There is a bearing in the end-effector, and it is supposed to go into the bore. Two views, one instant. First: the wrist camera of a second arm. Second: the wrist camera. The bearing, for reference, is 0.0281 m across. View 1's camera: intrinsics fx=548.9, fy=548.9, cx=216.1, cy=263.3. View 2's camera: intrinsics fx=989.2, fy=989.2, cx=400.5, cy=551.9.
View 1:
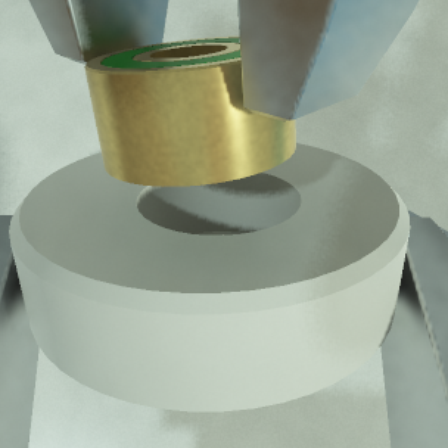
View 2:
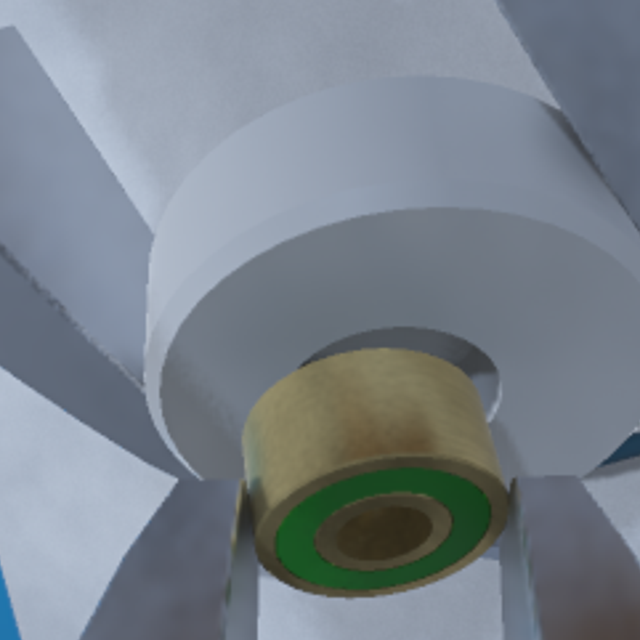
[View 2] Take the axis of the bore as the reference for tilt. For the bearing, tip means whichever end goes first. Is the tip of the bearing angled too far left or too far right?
Too far left
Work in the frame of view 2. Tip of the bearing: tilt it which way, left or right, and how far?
5° to the right
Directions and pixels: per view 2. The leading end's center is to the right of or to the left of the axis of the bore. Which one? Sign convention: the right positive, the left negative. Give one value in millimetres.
-3.9
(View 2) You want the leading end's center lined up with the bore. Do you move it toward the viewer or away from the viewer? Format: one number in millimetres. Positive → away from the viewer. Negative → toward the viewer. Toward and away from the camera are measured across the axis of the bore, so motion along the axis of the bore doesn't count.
10.0
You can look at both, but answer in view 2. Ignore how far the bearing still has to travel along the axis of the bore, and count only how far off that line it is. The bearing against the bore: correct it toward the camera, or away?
away
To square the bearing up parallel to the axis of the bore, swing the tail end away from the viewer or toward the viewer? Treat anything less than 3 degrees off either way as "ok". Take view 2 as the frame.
ok
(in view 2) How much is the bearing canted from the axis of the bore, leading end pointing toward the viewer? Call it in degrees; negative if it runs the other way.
-1
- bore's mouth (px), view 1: (218, 197)
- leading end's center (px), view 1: (199, 151)
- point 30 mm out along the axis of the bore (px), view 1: (215, 8)
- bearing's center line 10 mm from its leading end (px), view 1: (191, 81)
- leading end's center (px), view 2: (364, 434)
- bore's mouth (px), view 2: (393, 403)
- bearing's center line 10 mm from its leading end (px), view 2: (378, 504)
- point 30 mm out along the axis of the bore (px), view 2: (416, 608)
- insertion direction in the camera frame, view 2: [-0.09, -0.86, 0.50]
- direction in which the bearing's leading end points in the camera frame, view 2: [-0.18, -0.84, 0.51]
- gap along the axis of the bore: 11.9 mm
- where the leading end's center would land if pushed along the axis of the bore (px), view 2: (356, 355)
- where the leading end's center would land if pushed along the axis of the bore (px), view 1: (202, 224)
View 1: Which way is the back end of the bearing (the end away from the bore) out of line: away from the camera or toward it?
Away from the camera
